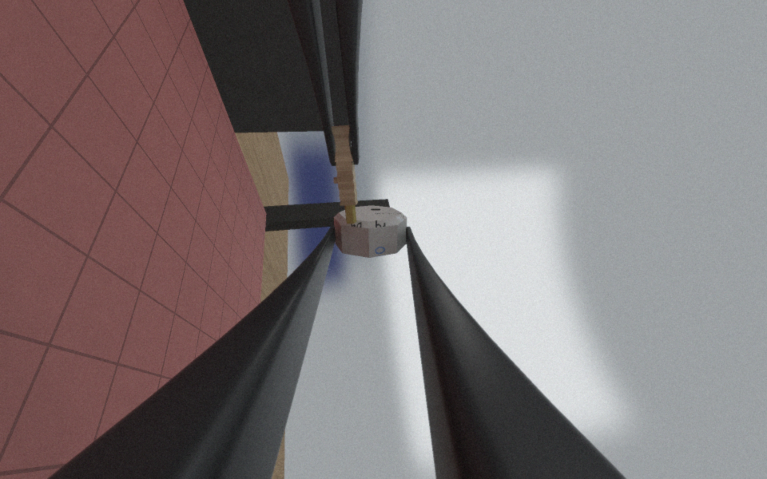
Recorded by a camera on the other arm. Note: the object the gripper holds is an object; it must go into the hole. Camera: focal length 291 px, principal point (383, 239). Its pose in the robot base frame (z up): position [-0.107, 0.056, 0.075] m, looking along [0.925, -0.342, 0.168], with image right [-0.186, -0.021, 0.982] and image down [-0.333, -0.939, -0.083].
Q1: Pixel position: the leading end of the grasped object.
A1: (351, 222)

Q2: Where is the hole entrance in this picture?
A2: (375, 209)

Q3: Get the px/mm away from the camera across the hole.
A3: 0.5

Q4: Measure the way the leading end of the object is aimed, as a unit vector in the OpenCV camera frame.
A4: [0.06, 0.94, 0.34]

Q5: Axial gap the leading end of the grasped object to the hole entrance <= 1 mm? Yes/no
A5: Yes

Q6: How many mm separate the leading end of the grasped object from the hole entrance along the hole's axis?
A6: 0.3 mm

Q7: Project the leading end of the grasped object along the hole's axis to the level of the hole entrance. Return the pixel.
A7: (351, 223)

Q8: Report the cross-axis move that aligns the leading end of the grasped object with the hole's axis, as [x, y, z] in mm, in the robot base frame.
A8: [21.8, -0.3, 14.1]

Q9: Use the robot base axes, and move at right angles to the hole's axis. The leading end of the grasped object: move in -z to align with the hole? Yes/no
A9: No

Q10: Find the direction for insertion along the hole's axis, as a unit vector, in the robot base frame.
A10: [0.00, -1.00, -0.02]

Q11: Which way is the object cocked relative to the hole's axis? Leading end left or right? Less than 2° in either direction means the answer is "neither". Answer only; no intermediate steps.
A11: Right

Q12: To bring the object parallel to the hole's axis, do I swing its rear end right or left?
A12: Right

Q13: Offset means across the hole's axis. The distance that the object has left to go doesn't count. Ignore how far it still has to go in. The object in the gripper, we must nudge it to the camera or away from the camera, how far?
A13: Away from the camera, 23.4 mm.

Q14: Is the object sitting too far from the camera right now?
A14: No

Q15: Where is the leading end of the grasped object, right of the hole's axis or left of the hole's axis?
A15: Left

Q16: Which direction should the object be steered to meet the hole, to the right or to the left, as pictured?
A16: It should be steered to the right.

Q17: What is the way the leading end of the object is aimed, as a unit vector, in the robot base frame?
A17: [-0.01, -1.00, 0.03]

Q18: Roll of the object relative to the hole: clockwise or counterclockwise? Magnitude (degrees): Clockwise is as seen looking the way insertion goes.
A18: Unclear from this view: somewhere between 35° clockwise and 9° counterclockwise. I'd look again from closer, or from another side.
